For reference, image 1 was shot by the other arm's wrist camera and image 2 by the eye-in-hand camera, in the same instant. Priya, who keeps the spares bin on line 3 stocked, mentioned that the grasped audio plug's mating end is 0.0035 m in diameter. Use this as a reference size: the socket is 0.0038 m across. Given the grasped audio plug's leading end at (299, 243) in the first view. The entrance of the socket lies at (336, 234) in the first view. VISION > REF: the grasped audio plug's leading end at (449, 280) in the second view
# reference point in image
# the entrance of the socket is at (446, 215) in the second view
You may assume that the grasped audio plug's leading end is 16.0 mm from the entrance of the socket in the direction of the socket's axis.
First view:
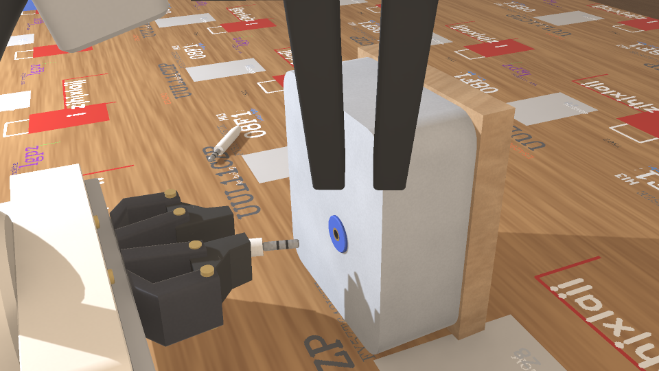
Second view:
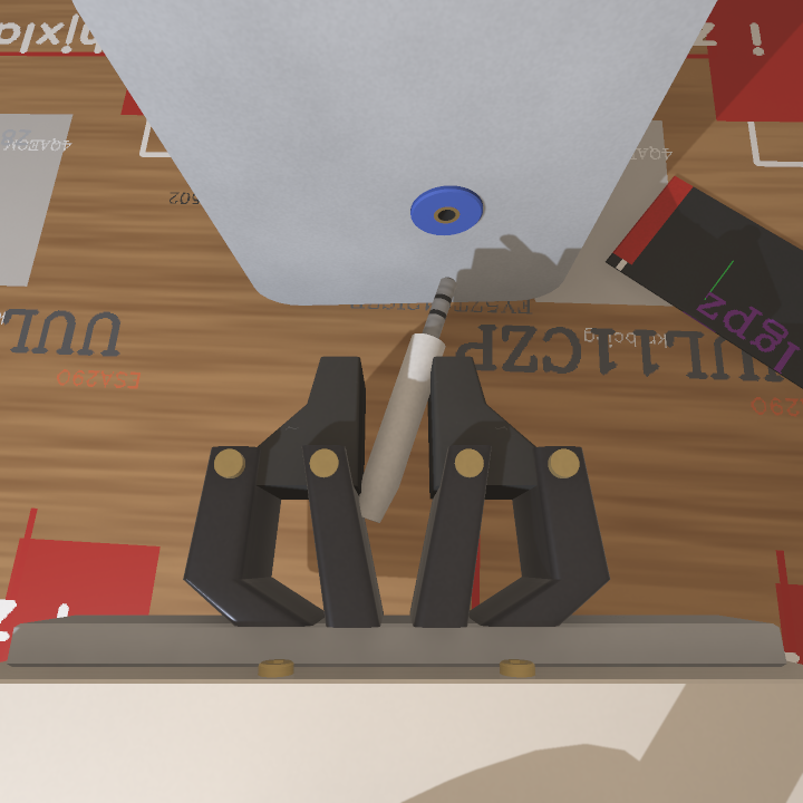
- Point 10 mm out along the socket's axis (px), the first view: (313, 241)
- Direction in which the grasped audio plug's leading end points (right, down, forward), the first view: [0.99, -0.08, 0.10]
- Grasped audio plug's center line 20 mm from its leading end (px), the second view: (419, 369)
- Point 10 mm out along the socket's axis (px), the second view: (448, 256)
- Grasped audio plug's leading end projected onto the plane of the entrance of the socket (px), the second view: (447, 212)
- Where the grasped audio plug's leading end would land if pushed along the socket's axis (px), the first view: (336, 232)
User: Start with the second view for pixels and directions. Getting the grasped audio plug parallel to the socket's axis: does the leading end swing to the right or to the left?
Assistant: Left
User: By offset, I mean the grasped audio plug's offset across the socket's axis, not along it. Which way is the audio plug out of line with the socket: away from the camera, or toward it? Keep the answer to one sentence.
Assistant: It is out of line toward the camera.
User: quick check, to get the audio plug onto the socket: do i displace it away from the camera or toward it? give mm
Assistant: away from the camera, 1.0 mm
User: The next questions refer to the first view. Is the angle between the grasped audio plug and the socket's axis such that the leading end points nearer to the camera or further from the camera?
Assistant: Nearer
